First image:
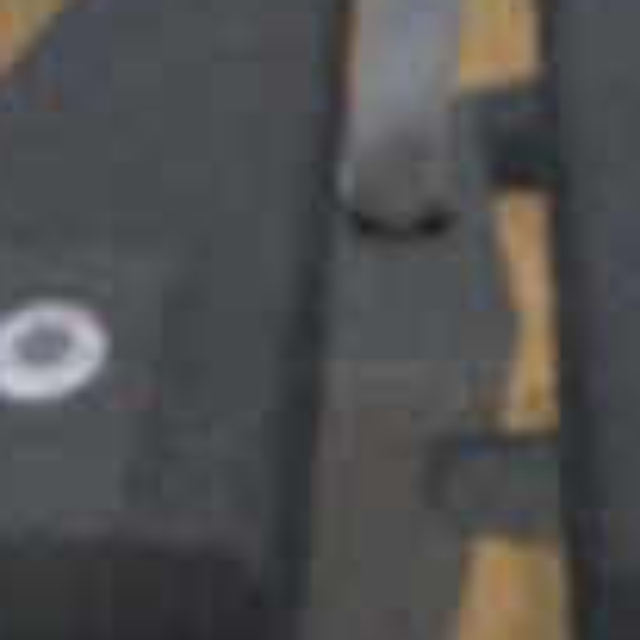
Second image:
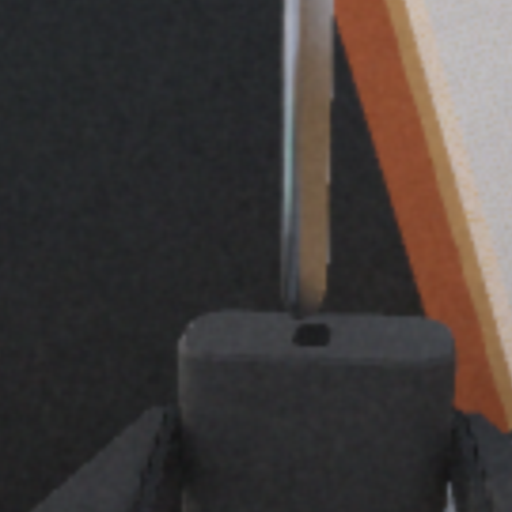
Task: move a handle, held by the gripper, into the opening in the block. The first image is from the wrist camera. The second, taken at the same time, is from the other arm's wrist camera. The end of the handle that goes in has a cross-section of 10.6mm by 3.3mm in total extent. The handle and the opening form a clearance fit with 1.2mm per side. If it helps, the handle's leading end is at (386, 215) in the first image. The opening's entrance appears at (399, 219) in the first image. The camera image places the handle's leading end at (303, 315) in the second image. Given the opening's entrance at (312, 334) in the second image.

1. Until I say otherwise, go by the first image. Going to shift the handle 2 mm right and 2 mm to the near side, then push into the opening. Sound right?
Not yet. That move goes the wrong way. Twist the handle 27 degrees counterclockwise, as seen from its back end. Move the handle 2 mm right and 2 mm to the far side. Then push it straight in.
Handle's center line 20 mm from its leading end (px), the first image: (403, 90)
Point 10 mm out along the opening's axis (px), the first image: (408, 159)
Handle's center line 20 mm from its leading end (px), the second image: (305, 186)
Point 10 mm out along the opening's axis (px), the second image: (313, 271)
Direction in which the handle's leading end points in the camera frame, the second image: [-0.01, 0.92, 0.38]
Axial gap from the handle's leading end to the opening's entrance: 2 mm
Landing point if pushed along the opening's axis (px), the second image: (303, 330)
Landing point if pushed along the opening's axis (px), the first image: (384, 230)
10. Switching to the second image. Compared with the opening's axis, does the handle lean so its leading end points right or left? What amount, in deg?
0 degrees
